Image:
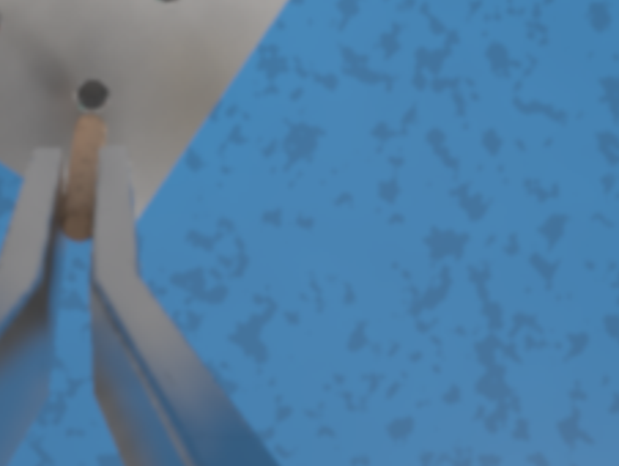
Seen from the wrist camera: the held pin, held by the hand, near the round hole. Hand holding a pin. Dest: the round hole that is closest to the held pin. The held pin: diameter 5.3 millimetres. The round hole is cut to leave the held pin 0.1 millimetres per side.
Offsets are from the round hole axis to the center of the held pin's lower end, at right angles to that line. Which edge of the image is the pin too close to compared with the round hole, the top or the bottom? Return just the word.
bottom
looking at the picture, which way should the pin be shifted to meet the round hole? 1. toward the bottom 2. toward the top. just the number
2
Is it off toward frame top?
No
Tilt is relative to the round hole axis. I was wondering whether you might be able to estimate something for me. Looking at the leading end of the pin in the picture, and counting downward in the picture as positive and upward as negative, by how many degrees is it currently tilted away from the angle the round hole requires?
-10°
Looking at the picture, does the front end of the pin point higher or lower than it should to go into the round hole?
higher
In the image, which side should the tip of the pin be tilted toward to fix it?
Left
